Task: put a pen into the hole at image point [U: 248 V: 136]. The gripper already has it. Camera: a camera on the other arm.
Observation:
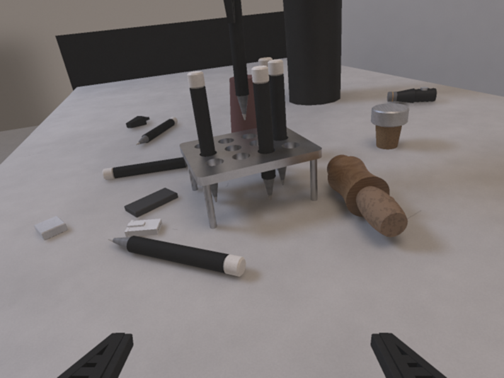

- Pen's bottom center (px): (244, 119)
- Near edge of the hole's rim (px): (249, 138)
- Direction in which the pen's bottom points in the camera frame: [0.08, 0.90, 0.42]
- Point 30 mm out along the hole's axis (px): (244, 98)
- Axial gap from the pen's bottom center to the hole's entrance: 10 mm
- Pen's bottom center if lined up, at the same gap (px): (247, 123)
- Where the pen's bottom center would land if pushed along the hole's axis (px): (246, 131)
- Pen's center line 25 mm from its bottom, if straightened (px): (241, 88)

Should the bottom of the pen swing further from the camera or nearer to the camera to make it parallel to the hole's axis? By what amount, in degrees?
2 deg further

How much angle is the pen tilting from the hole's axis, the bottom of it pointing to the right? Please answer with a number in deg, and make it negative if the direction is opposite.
-1

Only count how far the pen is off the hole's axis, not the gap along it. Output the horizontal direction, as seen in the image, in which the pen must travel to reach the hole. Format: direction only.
right

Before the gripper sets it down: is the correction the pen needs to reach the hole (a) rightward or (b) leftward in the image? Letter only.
a

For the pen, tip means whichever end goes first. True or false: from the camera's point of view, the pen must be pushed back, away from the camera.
False

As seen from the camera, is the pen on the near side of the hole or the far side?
far
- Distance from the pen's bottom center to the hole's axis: 12 mm
